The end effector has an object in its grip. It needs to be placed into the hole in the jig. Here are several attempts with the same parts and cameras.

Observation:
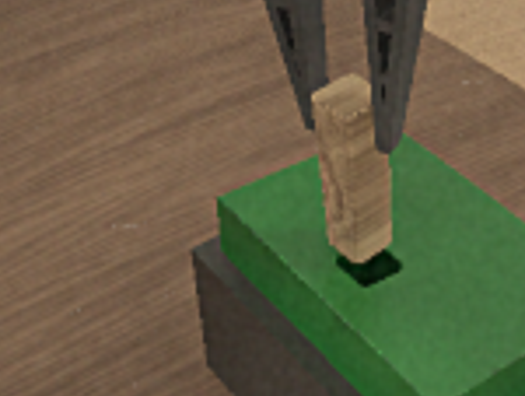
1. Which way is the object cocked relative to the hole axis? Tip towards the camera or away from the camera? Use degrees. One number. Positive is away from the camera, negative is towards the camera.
5.9
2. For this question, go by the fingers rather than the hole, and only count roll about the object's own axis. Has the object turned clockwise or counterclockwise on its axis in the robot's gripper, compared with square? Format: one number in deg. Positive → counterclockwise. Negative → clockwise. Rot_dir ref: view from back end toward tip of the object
-19.1
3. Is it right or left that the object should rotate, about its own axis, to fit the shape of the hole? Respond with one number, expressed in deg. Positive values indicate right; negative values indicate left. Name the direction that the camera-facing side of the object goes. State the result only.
-3.0
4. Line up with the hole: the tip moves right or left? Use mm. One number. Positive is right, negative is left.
3.1
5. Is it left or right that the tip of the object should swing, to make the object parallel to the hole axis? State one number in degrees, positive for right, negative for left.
-5.3
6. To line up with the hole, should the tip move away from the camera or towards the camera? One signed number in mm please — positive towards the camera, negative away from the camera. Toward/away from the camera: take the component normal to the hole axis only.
5.7
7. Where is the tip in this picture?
(360, 240)
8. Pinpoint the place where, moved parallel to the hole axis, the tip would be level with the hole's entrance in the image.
(359, 250)

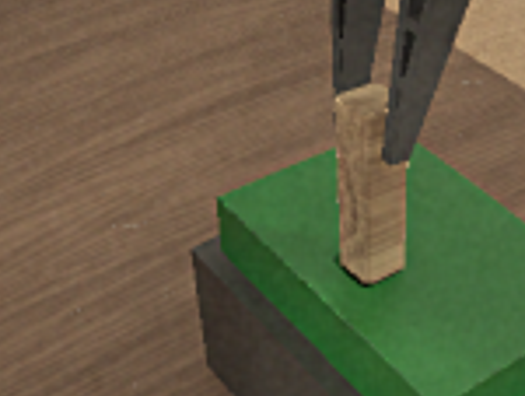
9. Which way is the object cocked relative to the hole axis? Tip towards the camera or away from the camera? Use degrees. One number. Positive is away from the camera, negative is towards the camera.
-4.6
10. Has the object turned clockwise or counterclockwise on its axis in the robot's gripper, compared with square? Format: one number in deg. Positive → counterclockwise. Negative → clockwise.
-1.8
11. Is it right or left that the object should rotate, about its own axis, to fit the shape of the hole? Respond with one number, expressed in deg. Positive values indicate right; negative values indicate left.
1.9
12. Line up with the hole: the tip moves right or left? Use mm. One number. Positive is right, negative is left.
-1.3
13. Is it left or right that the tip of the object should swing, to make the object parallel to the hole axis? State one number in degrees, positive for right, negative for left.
-3.9
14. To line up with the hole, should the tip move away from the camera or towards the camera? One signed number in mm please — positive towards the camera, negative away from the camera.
-1.4
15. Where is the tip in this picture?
(372, 263)
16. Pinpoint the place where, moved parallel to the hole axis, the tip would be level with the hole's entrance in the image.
(372, 266)

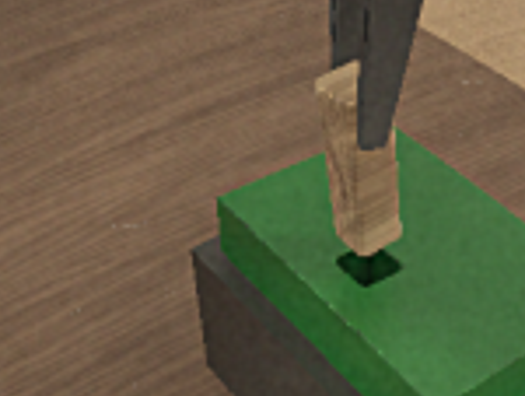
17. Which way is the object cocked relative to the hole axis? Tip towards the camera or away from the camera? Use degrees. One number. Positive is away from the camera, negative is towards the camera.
5.9
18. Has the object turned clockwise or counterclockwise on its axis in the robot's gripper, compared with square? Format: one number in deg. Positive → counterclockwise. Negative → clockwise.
18.3
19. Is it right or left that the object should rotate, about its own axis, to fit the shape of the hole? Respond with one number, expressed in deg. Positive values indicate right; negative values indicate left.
2.3
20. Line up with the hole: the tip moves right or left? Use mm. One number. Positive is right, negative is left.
0.8
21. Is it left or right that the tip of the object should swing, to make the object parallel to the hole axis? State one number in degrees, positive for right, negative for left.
-6.7
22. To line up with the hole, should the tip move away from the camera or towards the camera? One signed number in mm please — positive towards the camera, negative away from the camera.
1.6
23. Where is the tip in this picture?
(368, 233)
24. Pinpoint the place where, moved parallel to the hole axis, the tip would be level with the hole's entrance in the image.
(366, 259)

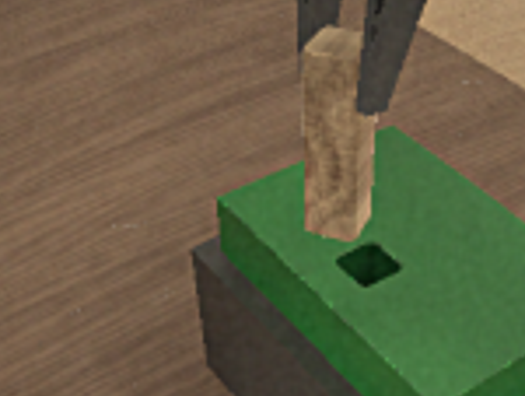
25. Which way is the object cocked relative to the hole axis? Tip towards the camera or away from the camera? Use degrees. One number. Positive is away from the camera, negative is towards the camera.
-0.9
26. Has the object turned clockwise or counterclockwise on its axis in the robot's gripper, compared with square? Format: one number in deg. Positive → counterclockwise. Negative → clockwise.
31.0
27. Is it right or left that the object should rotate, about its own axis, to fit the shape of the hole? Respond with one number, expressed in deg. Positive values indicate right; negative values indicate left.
-31.0
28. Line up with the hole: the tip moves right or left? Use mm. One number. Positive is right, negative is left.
9.9
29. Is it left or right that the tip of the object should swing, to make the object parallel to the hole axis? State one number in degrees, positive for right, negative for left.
-0.8
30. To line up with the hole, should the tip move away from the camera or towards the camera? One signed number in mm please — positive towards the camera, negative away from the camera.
-8.4
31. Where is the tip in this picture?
(337, 221)
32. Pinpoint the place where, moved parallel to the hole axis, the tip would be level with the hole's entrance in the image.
(335, 279)

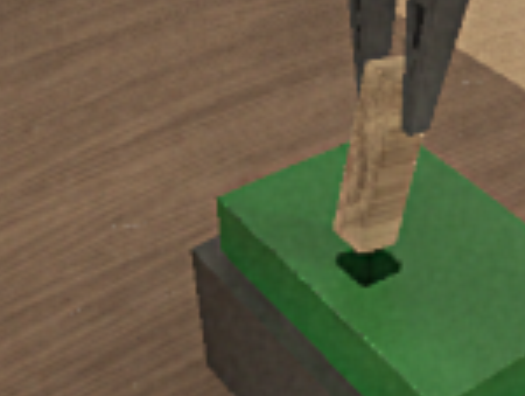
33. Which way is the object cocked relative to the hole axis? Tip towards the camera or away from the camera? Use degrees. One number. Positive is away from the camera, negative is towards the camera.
-5.7
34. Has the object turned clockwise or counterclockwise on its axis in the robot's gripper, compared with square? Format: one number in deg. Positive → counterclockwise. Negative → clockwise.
0.0
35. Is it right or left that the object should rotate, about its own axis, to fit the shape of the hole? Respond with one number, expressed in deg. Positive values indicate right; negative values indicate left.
1.4
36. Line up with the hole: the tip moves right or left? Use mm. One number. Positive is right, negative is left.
1.8
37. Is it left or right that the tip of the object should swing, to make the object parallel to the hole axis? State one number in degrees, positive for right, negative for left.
6.8
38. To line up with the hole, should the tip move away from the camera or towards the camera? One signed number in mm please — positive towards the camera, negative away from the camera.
5.1
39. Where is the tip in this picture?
(364, 235)
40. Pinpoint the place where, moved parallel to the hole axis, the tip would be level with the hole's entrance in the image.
(363, 251)

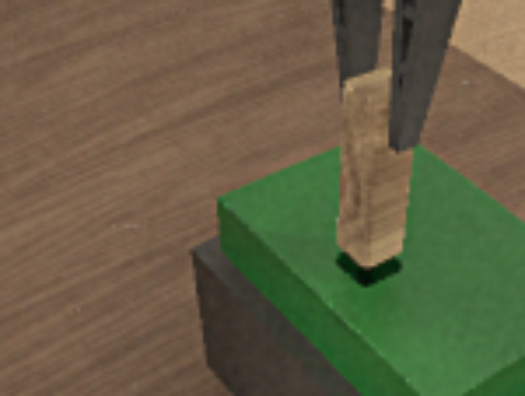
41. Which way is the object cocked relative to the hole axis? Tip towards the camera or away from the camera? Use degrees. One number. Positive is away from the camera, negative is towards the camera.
0.0
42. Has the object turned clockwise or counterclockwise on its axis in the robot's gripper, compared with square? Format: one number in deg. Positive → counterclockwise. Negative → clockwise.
0.0
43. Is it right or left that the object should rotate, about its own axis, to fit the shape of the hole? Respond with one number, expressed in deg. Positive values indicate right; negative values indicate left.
0.0
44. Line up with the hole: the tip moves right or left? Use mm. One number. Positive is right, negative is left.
0.0
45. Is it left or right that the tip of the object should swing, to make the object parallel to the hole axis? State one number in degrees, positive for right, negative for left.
0.0
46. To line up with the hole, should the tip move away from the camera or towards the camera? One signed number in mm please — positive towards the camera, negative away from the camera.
0.0
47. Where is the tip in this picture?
(369, 246)
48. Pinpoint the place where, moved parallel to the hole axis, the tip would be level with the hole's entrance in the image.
(368, 262)

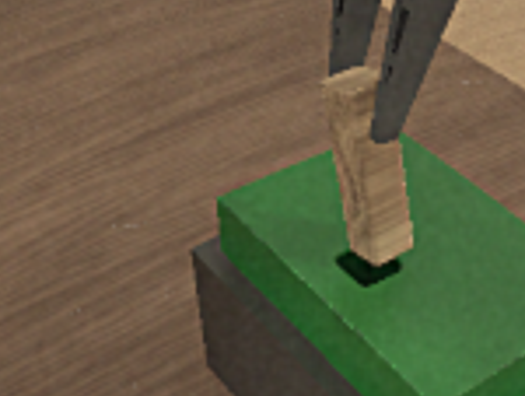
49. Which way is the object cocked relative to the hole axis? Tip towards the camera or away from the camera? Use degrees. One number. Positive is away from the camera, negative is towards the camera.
-7.6
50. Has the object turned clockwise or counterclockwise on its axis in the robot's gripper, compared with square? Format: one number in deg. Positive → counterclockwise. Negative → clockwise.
4.5
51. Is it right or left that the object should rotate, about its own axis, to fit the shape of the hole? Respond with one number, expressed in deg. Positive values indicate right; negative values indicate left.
1.7
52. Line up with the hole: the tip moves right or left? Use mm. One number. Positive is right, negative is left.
-3.7
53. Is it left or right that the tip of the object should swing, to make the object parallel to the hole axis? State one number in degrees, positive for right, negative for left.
-11.4
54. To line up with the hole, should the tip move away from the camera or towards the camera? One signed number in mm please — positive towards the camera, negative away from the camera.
4.4
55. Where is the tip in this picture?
(381, 247)
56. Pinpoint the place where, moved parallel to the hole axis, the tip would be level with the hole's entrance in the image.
(381, 254)

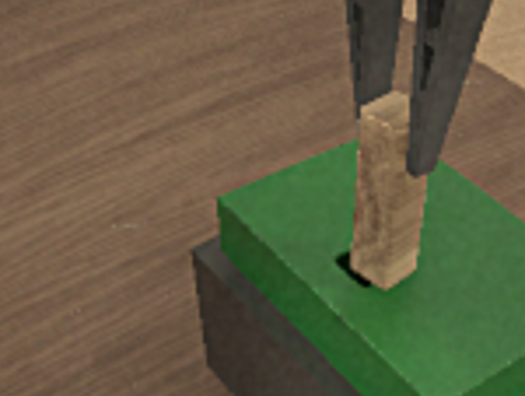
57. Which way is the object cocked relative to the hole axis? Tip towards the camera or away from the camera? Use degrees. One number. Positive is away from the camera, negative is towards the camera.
0.0
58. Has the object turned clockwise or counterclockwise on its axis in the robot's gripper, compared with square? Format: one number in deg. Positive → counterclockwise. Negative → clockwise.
8.1
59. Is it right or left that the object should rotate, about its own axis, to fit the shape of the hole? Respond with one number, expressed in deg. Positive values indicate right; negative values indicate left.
-8.1
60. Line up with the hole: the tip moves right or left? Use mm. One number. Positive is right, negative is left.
-4.7
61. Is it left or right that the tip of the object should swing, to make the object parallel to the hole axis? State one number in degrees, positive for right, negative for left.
0.0
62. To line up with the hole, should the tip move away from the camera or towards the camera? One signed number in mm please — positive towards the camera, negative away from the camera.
-3.0
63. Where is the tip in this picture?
(383, 267)
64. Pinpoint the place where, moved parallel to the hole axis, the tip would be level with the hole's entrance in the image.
(383, 270)
